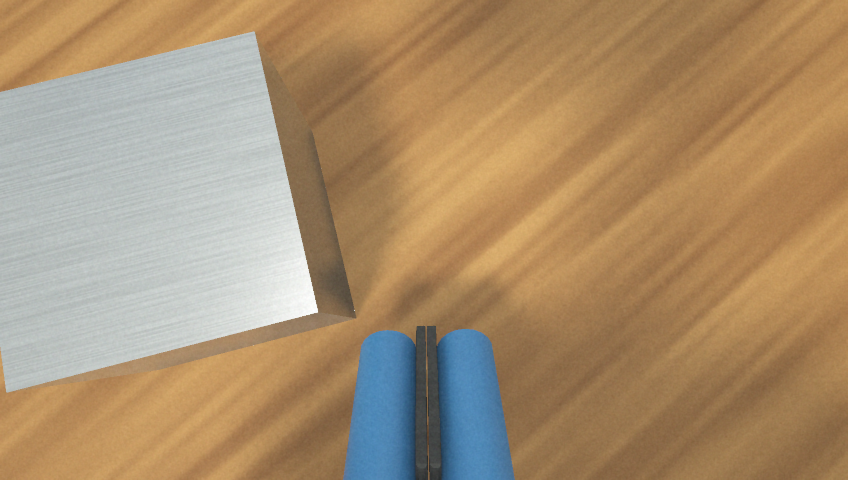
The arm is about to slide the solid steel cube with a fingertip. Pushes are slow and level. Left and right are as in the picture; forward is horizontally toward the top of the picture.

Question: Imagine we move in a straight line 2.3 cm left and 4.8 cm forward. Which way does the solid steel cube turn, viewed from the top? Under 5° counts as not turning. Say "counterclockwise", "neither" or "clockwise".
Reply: counterclockwise

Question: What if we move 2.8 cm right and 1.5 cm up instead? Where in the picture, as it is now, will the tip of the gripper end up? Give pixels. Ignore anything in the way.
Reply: (623, 388)
